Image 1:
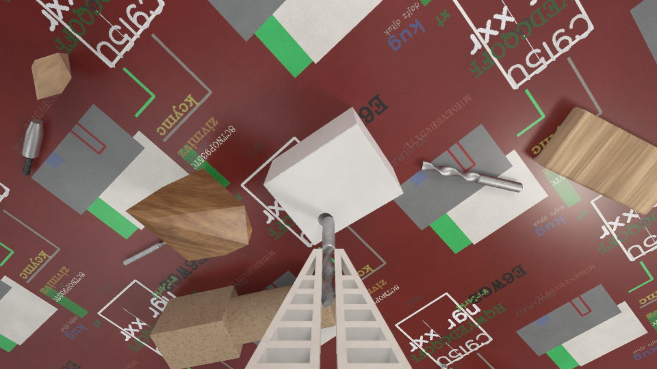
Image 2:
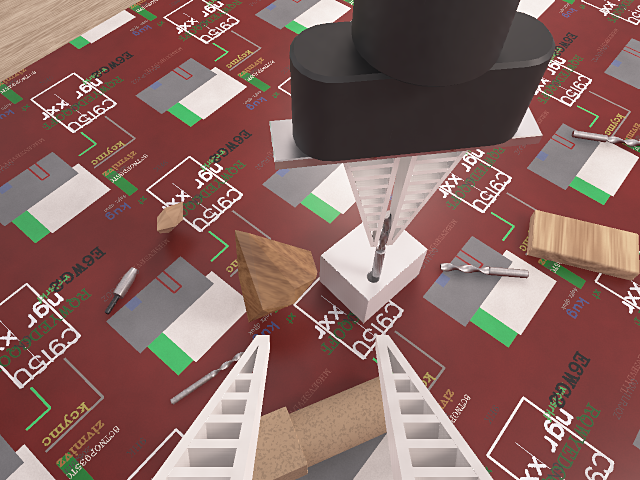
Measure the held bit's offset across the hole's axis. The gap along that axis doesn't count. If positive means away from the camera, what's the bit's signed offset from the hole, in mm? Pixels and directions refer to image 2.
+1 mm
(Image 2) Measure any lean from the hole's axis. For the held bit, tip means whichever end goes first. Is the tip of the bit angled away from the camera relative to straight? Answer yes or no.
no
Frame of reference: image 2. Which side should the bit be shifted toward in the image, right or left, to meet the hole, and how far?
Left, 1 mm
